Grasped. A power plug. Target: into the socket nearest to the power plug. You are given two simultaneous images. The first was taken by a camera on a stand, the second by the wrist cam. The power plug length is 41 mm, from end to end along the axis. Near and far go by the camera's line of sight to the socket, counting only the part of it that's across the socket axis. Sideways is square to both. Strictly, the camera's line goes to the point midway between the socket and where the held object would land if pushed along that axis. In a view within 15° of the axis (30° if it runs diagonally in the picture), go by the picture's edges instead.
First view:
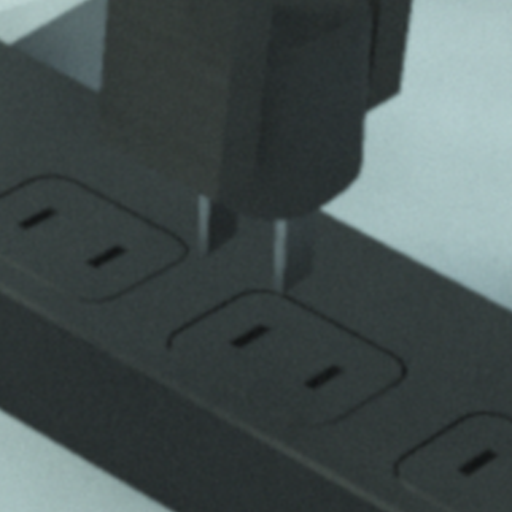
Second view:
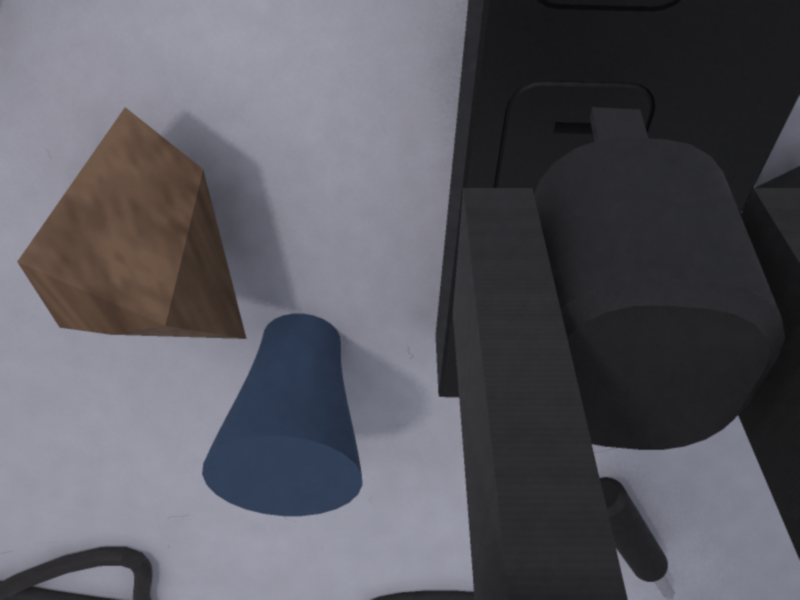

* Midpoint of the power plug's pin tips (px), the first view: (255, 264)
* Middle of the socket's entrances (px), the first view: (287, 356)
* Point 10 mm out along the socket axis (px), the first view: (294, 292)
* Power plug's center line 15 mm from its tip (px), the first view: (258, 170)
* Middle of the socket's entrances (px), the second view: (567, 163)
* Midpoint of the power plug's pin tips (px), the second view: (604, 152)
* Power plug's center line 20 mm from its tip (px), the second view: (621, 244)
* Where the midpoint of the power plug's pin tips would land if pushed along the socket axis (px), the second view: (590, 117)
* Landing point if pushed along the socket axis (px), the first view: (248, 324)
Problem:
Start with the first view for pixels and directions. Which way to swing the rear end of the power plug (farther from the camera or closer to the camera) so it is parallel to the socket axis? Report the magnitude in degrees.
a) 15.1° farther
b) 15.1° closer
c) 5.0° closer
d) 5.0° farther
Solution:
d
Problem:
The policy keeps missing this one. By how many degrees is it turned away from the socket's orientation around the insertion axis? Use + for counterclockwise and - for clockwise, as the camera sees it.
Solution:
1.5°
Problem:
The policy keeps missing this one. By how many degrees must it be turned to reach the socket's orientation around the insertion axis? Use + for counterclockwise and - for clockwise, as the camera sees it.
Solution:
-1.5°
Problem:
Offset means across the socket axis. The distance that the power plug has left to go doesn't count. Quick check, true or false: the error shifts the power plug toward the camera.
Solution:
False
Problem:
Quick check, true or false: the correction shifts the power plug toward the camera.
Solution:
True
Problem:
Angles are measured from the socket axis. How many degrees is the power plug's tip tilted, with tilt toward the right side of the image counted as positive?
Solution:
3.6°
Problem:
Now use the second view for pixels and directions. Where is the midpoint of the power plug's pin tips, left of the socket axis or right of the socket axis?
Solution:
Right
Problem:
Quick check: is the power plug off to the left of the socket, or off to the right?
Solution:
It's off to the right.
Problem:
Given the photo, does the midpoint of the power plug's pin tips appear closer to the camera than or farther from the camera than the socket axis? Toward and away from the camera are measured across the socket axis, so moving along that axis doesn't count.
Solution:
Closer
